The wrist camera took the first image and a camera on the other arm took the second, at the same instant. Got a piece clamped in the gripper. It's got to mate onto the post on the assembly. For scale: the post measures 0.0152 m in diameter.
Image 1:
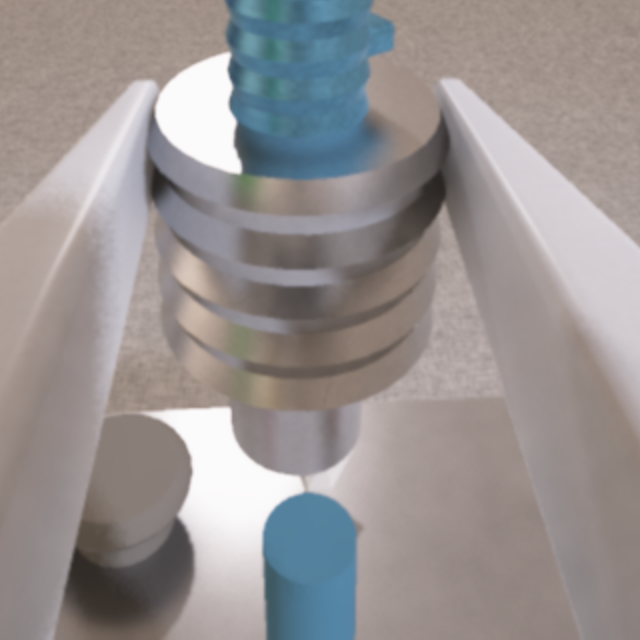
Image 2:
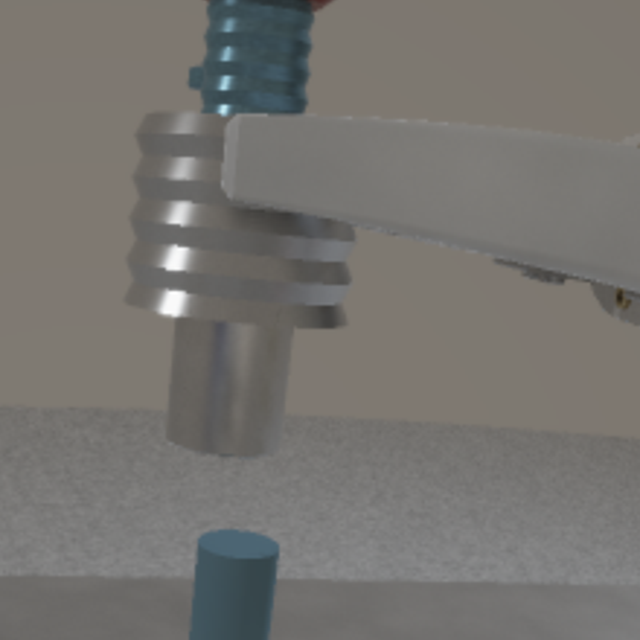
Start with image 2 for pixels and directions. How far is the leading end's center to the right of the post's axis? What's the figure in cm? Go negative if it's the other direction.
-0.46
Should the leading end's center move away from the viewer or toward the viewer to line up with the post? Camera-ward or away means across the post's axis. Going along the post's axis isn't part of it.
away
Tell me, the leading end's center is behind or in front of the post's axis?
in front
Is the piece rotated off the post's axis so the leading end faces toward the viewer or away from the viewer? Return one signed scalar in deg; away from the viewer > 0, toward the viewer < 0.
-1
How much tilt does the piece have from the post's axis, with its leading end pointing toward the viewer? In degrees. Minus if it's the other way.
1
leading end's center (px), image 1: (295, 418)
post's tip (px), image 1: (309, 535)
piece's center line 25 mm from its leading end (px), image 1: (296, 291)
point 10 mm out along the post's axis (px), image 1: (308, 490)
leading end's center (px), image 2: (222, 442)
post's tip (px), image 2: (238, 543)
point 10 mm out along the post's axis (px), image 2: (243, 491)
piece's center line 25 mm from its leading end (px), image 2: (236, 301)
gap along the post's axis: 1.95 cm
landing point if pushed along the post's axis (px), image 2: (213, 546)
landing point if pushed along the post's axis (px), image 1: (297, 506)
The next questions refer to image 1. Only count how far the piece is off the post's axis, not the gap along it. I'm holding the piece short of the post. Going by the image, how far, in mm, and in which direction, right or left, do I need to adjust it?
1.9 mm, right
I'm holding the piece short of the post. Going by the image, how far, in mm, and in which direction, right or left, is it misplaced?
1.9 mm, left
